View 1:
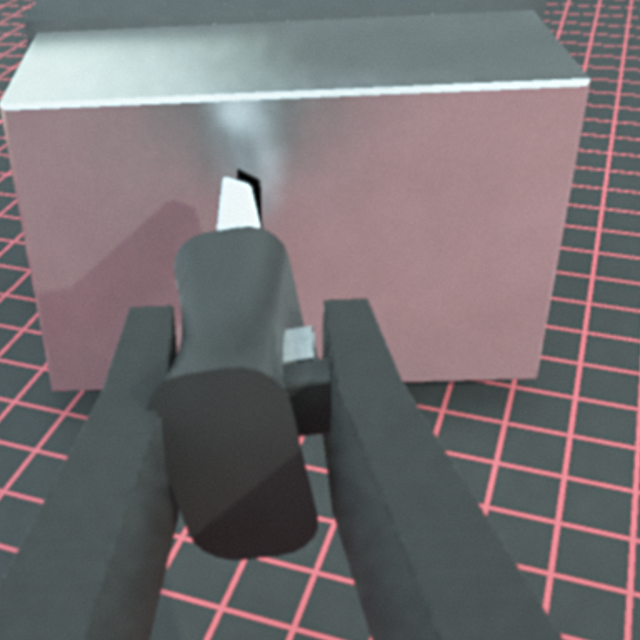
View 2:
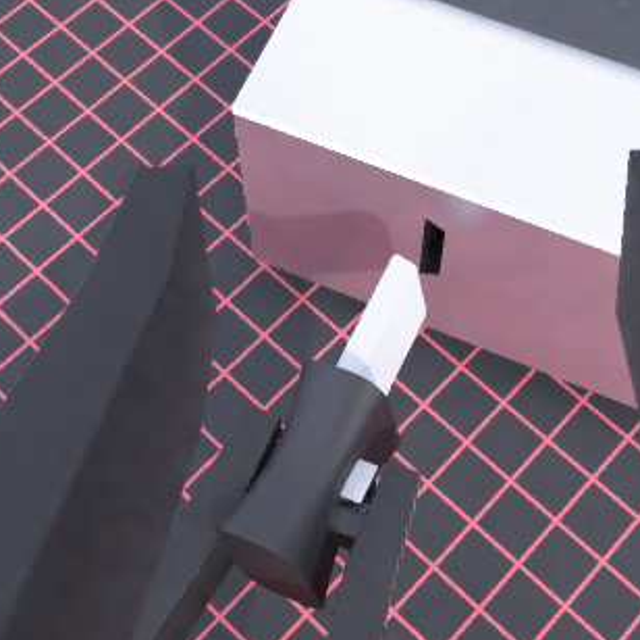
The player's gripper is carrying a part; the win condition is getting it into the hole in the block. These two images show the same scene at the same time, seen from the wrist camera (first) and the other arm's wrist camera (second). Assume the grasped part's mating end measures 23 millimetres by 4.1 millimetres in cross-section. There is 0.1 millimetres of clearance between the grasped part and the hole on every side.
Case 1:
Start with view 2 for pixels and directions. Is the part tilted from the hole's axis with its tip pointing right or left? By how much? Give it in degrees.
2° right
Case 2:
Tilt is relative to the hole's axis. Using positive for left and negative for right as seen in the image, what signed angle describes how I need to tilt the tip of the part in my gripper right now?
2°
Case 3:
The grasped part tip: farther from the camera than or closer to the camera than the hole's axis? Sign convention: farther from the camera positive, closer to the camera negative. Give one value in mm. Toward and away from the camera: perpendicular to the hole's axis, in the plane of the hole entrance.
-4.7
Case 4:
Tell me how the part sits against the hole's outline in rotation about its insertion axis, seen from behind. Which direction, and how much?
Counterclockwise, 11 degrees
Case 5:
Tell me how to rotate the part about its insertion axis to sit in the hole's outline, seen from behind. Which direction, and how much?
Clockwise, 11 degrees
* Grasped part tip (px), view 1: (250, 233)
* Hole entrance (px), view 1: (250, 227)
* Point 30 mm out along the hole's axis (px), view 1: (252, 318)
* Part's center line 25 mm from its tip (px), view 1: (245, 313)
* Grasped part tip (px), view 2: (412, 286)
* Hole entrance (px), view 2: (432, 250)
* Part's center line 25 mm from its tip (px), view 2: (356, 398)
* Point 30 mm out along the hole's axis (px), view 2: (373, 381)
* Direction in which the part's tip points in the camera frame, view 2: [0.43, -0.79, 0.44]
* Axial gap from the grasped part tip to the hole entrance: 11.1 mm
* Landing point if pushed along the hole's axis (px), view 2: (433, 239)
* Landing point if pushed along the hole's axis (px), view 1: (249, 203)
